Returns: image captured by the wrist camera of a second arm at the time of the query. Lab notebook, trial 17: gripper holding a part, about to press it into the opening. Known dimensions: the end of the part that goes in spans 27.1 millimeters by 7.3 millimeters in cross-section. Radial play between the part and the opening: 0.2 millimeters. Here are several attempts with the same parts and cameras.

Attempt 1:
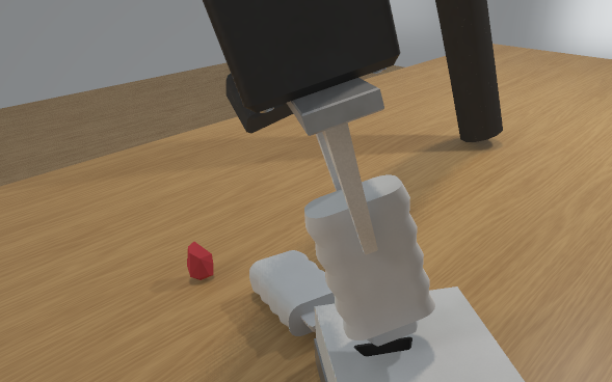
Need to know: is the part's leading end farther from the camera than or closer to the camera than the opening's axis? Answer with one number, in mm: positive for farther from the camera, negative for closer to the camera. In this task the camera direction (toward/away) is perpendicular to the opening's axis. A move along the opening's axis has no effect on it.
1
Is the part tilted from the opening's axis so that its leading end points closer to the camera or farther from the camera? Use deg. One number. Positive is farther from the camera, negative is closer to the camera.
-1
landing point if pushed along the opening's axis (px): [394, 345]
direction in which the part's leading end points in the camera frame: [0.27, 0.79, 0.55]

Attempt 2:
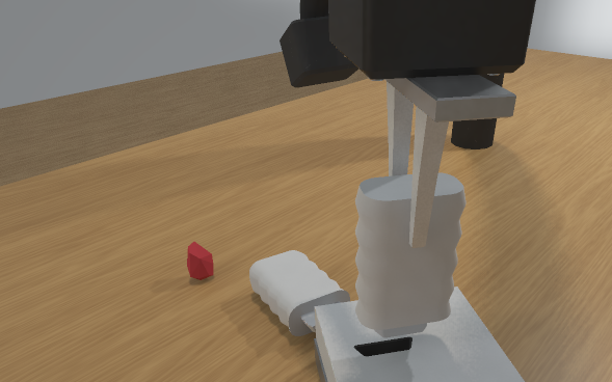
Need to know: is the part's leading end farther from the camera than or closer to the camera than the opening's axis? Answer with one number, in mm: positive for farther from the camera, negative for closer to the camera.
2
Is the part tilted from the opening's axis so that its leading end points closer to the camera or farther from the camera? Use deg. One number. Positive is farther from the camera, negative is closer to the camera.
0
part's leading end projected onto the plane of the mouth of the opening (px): [400, 344]
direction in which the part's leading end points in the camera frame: [-0.01, 0.80, 0.60]

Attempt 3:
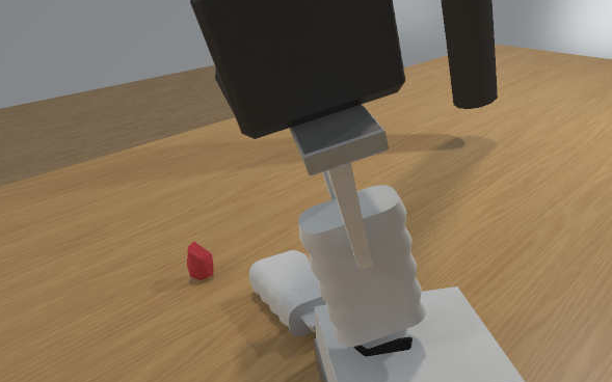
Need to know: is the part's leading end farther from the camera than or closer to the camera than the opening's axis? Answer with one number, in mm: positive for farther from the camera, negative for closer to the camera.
3
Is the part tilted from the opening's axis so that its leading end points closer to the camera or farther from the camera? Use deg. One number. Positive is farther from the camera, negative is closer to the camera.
5
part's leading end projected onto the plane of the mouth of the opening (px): [384, 343]
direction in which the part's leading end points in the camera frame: [0.22, 0.73, 0.64]

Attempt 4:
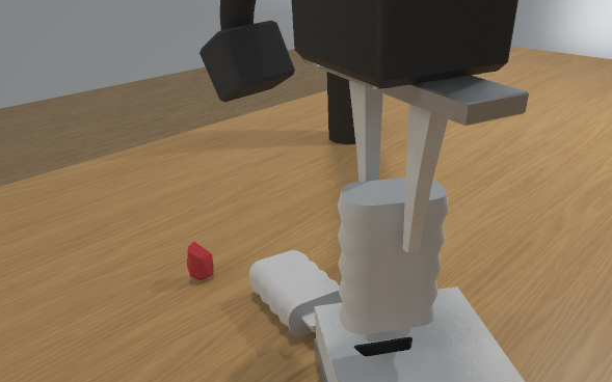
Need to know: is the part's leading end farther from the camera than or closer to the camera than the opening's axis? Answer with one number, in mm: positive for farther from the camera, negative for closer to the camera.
0
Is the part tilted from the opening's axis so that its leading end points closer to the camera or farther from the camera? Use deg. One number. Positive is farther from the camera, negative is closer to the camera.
0
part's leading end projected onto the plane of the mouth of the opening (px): [385, 346]
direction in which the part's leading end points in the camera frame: [-0.02, 0.80, 0.60]

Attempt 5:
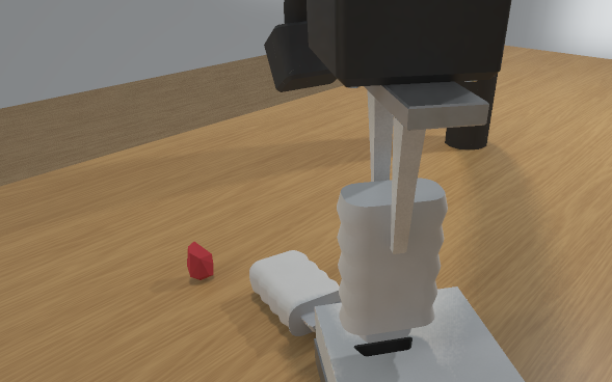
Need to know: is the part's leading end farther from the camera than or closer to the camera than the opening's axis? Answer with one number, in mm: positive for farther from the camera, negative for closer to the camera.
0
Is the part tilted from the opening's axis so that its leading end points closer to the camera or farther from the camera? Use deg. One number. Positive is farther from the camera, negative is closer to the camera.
0
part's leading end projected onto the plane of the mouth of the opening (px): [385, 346]
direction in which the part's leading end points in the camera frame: [-0.01, 0.80, 0.60]

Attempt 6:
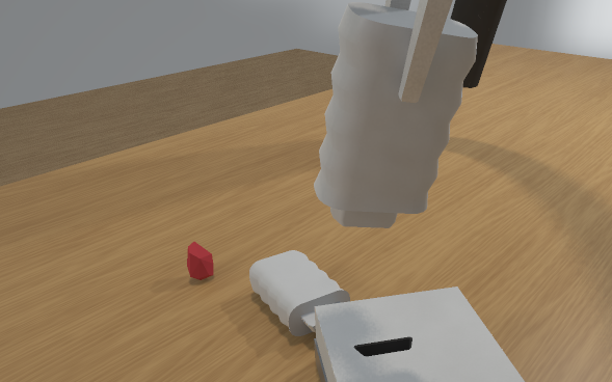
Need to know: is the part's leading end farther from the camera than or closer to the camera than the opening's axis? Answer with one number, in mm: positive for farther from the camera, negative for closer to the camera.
-4
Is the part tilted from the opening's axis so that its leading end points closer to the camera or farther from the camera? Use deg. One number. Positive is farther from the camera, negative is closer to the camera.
4
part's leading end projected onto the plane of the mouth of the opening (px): [363, 352]
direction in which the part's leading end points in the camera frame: [-0.20, 0.73, 0.65]

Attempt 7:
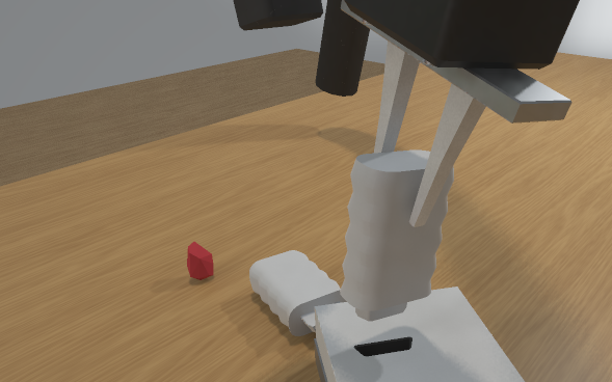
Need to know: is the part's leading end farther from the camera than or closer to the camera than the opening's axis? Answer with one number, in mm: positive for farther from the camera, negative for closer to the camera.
5
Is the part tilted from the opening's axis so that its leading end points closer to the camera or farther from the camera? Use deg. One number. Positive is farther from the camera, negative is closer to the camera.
-4
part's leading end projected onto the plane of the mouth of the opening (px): [382, 339]
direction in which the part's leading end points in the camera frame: [-0.10, 0.83, 0.54]

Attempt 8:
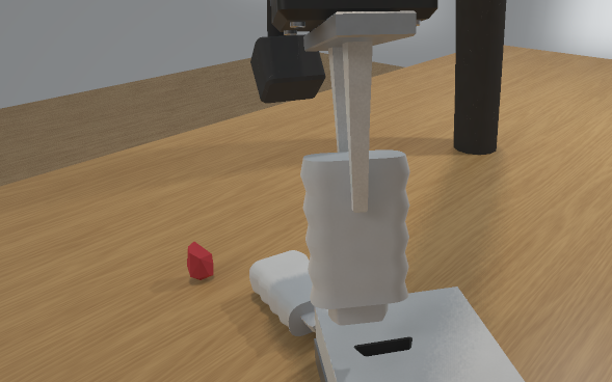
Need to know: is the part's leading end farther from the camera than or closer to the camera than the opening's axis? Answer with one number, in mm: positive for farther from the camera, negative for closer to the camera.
-3
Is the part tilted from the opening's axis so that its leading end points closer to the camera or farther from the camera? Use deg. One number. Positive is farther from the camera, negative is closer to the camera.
-12
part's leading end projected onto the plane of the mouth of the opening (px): [359, 350]
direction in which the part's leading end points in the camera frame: [0.03, 0.91, 0.42]
